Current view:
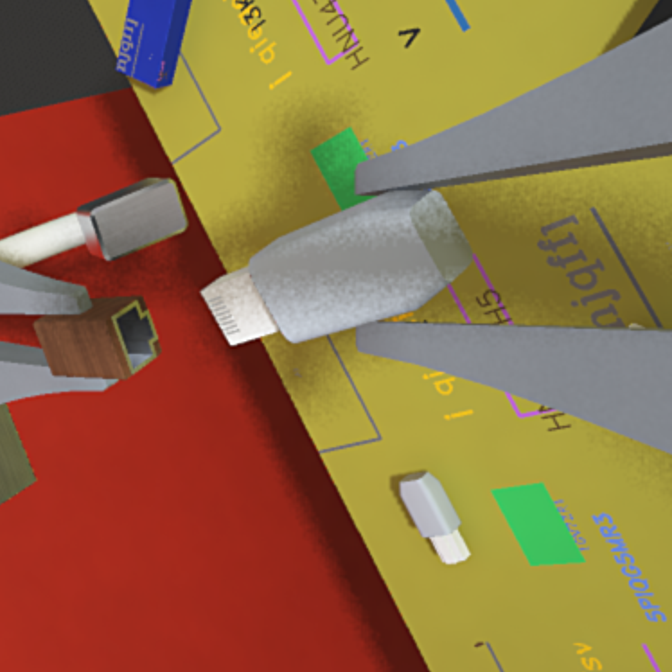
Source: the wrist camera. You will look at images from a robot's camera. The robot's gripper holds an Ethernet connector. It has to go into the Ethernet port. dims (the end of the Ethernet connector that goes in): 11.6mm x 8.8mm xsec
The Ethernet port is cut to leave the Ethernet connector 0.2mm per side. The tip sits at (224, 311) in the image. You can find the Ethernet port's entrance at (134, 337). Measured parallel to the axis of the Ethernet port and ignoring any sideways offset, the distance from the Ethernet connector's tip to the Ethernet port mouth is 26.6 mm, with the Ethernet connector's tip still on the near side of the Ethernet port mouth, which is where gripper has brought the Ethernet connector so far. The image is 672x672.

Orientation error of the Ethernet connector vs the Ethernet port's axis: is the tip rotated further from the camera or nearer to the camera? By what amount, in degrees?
further, 6°

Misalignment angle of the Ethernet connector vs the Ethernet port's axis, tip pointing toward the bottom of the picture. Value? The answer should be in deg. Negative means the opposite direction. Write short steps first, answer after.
Tip at (224, 311)
30 mm back along its center line: (360, 263)
If it were straight, that would be at (378, 305)
The difference has a component of 42.3 px toward the top of the picture
At about 6.24 px/mm, that's 42.3 / 6.24 = 6.8 mm
Its rear end leans asin(6.8 / 30) = 13° that way, so its tip points toward the bottom of the picture
So: 13

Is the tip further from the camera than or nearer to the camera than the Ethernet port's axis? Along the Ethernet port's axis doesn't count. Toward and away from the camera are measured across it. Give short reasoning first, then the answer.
Tip at (224, 311), Ethernet port at (134, 337)
Gap along the axis ≈ 26.6 mm
Pushed straight in, it lands at (122, 314)
Its miss has a component of 11.2 px nearer to the camera
Scale that way ≈ 3.25 px/mm
Offset = 11.2 / 3.25 = 3.4 mm
So: nearer

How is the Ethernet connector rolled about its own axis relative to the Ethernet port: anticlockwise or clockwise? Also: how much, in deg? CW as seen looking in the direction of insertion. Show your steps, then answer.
Across its tip, its midline runs from (209, 284) to (239, 337)
Matched to the Ethernet port, that would run from (209, 284) to (239, 337)
So it's rolled about 0°
So: 0°
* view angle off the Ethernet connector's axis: 48°
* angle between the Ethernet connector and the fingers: 18°
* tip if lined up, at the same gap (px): (236, 336)
